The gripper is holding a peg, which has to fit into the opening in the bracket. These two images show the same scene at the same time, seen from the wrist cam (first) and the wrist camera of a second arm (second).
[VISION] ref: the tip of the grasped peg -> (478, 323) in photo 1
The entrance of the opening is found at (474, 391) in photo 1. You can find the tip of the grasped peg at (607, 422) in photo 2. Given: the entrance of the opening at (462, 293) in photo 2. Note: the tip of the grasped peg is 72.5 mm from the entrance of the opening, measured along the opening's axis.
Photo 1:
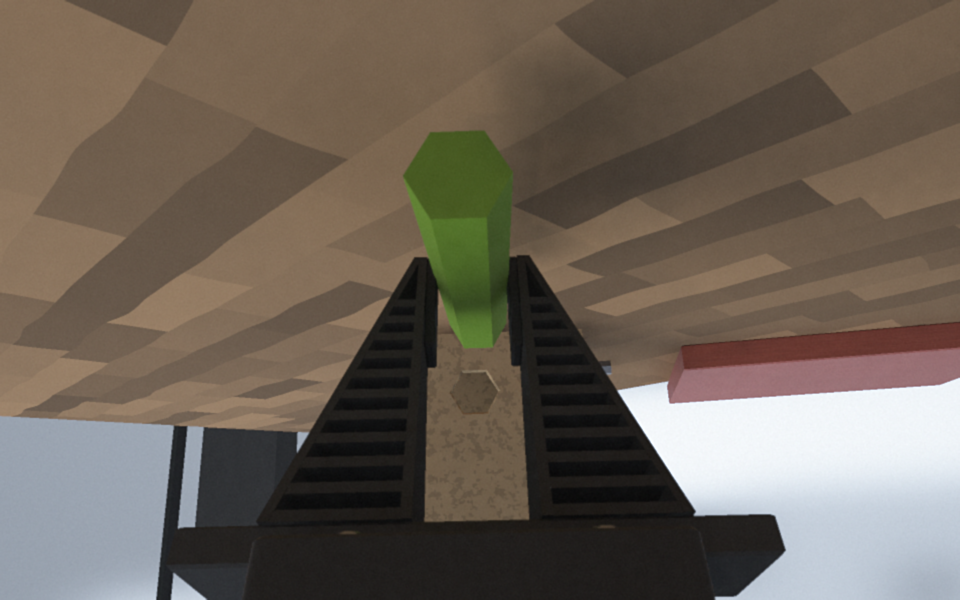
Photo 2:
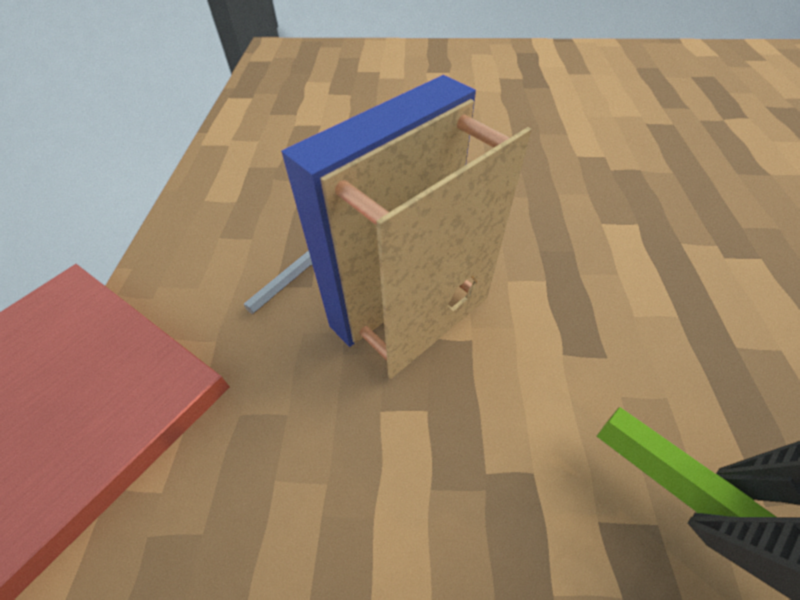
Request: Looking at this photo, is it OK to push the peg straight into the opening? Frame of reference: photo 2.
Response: Not yet. Swing the peg's rear end 3° down in the image, pivoting on its tip. Shift the peg 4 mm up in the image and 5 mm toward the camera. Then slide it straight in.

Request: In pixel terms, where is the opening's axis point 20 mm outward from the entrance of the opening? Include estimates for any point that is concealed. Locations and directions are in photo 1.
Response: (474, 382)

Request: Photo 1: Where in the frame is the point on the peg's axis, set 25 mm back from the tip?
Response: (474, 299)

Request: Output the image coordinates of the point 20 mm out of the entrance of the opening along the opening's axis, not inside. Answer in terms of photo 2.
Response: (499, 322)

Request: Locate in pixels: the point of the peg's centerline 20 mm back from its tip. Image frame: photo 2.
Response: (662, 462)

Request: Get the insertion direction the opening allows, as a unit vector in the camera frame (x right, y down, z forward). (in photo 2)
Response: [-0.68, -0.58, 0.45]

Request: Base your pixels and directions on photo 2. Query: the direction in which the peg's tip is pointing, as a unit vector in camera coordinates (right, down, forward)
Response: [-0.70, -0.54, 0.46]

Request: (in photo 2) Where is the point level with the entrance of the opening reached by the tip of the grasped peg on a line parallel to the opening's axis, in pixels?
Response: (459, 304)

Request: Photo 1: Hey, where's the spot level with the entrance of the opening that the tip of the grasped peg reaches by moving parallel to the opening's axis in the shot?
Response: (477, 375)

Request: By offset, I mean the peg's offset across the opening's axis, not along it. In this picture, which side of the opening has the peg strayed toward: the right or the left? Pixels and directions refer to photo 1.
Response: It has strayed toward the right.
